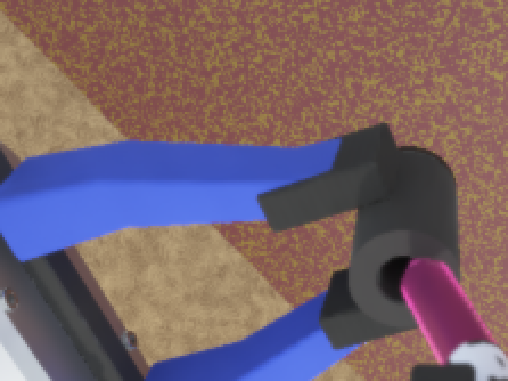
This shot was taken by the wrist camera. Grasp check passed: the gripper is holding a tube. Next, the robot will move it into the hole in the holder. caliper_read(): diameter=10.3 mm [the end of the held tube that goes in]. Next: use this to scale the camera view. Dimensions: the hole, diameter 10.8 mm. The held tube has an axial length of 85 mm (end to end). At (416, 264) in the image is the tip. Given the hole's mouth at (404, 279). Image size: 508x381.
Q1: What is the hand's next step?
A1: Tilt the tube's rear end 14° left and 5° farther from the camera, pivoting on its tip. Move the tube 2.2 mm left and 4.1 mm farther from the camera. Then slide it straight in.
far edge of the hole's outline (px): (403, 302)
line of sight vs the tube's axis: 28°
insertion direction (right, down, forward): [-0.08, -0.45, 0.89]
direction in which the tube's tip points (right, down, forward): [-0.33, -0.37, 0.87]
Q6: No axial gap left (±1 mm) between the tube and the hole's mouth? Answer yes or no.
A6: yes
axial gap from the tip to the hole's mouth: 0.5 mm
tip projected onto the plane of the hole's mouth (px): (416, 262)
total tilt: 15°
